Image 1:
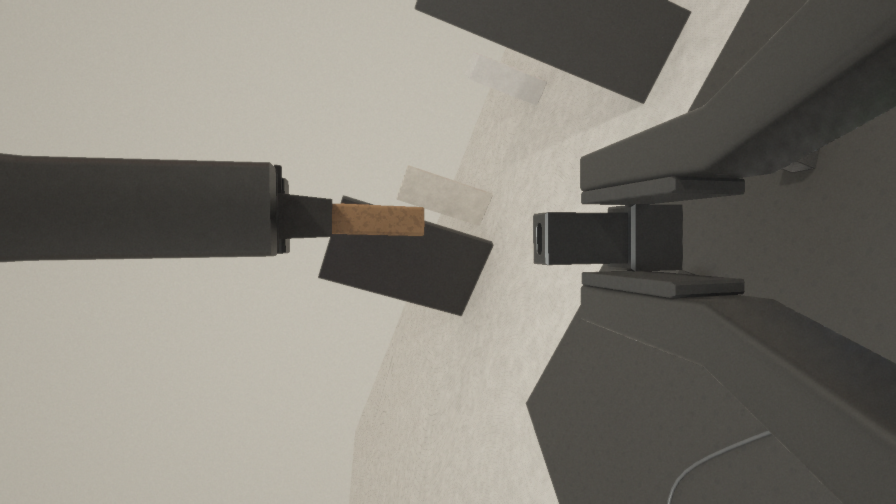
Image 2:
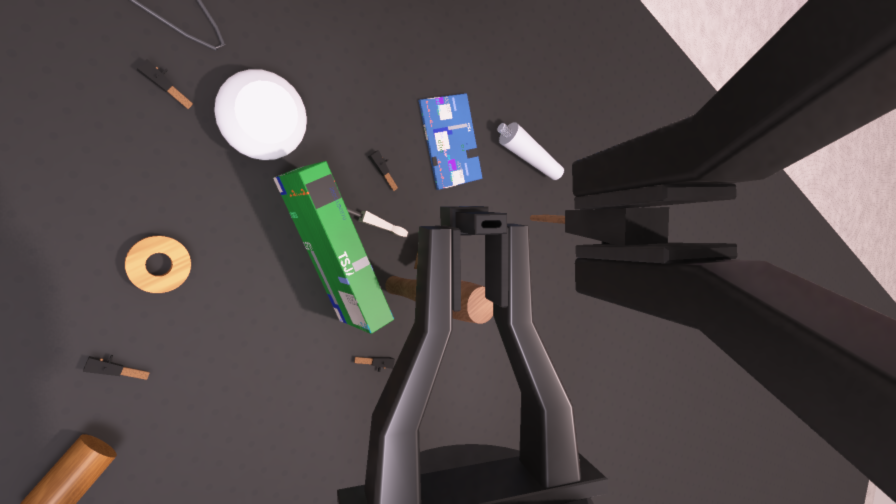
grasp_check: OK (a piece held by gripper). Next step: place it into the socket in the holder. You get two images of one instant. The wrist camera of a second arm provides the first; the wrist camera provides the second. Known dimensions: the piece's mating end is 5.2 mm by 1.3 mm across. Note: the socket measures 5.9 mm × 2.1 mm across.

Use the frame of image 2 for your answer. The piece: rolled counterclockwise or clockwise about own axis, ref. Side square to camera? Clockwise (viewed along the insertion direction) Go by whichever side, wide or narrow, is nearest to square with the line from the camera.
counterclockwise
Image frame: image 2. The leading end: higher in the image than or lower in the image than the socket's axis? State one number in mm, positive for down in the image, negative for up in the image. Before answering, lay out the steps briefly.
Leading end at (539, 217), socket at (491, 224)
Gap along the axis ≈ 21.4 mm
Pushed straight in, it lands at (502, 214)
Its miss has a component of 10.9 px up in the image
Scale that way ≈ 3.63 px/mm
Offset = 10.9 / 3.63 = 3.0 mm
Answer: -3.0
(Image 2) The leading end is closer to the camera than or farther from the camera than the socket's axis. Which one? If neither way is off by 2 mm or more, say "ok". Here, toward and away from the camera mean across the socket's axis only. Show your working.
Image 2: leading end at (539, 217), socket at (491, 224)
Image 1: leading end at (423, 221), socket at (539, 238)
Let g be the gap along the axis, d the offset away from image 2's camera, and s the offset downward in image 2
s ≈ -3.0 mm
In image 2 it looks 10.9 mm out along the axis: 0.38 g + 0.92 d + 0.03 s = 10.9
In image 1 it looks 20.4 mm out along the axis: 0.9 g - 0.06 d - 0.44 s = 20.4
Solving: g = 21.4 mm, d = 3.1 mm
Answer: farther
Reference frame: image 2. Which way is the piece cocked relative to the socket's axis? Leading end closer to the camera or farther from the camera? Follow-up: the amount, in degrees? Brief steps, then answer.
If it were straight, the piece would be seen about 28° from end-on
It's seen about 30° from end-on
Its back end leans 30 - 28 = 2° farther from the camera, so its leading end points closer to the camera
Answer: 2 degrees closer
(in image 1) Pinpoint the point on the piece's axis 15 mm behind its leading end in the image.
(338, 218)
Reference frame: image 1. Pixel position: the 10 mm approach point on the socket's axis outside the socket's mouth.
(488, 239)
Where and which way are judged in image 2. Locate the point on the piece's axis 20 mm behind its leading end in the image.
(589, 221)
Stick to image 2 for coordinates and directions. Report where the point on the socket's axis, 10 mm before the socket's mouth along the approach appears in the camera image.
(506, 226)
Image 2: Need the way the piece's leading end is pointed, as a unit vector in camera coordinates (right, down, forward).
[-0.33, -0.11, 0.94]
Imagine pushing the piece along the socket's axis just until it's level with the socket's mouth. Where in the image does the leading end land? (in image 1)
(532, 221)
